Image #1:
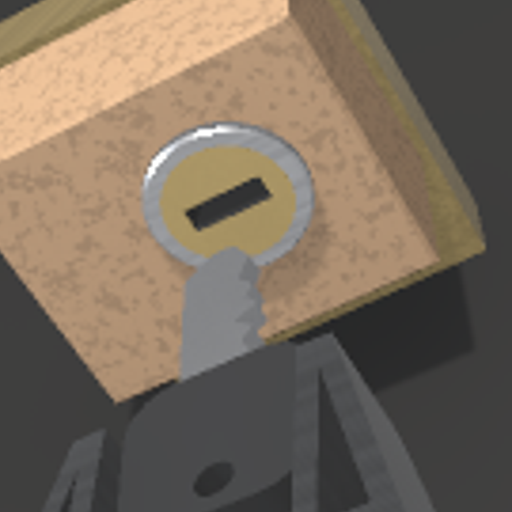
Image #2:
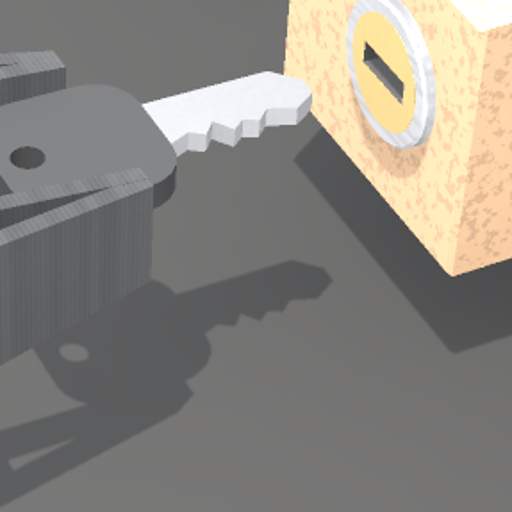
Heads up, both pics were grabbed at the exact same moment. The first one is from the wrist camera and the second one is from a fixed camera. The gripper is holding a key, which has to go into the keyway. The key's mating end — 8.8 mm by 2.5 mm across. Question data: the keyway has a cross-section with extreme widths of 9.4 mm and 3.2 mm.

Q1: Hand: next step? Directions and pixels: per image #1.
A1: It's lined up and straight, so slide it straight in.
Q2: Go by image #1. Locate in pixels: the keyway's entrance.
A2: (227,204)
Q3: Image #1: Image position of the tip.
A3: (228,259)
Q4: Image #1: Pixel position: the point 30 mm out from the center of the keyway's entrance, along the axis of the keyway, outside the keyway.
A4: (226,377)
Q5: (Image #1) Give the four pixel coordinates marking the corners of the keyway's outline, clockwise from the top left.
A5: (183,211), (258,175), (272,197), (197,232)
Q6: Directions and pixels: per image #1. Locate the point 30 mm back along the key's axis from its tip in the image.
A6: (224,451)
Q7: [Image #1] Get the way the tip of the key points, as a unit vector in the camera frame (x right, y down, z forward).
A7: [0.05, -0.53, 0.85]
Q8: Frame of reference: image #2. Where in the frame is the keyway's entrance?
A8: (383,72)
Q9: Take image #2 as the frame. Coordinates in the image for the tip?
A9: (306,94)
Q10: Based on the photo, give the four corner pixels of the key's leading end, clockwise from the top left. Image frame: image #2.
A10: (302,79), (312,92), (311,109), (300,97)
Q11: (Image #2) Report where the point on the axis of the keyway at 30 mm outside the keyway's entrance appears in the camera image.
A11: (155,135)
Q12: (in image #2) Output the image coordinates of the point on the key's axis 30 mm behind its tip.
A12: (72,158)
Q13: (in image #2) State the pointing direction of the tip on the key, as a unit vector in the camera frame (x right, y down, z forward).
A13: [0.88, -0.29, 0.37]
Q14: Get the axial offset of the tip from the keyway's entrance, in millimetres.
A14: 10.4 mm
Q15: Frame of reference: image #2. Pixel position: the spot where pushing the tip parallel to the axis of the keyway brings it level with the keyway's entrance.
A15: (383,73)
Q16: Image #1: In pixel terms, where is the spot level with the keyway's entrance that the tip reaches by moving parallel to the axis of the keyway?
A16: (228,204)
